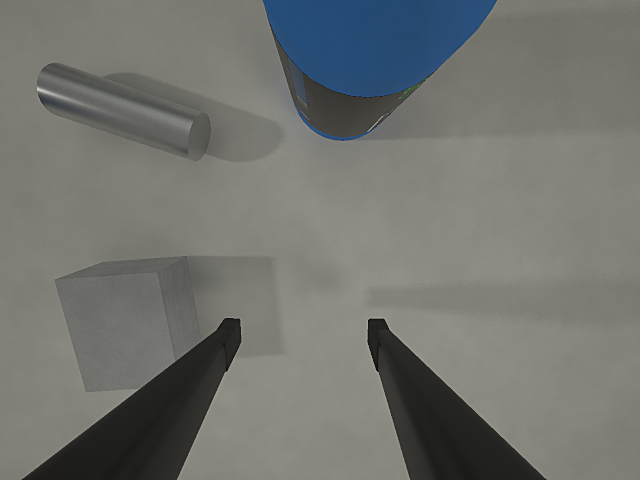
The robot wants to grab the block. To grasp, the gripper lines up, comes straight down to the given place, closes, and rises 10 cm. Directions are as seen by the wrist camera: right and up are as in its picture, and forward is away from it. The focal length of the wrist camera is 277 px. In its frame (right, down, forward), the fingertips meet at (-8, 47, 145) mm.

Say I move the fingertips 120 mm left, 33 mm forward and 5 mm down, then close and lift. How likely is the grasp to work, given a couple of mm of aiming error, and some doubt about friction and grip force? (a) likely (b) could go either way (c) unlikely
c

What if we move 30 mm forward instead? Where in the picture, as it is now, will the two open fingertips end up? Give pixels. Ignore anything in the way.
(254, 314) and (359, 314)

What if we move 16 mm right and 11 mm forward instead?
(276, 324) and (393, 324)

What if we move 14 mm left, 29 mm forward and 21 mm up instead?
(231, 282) and (336, 282)
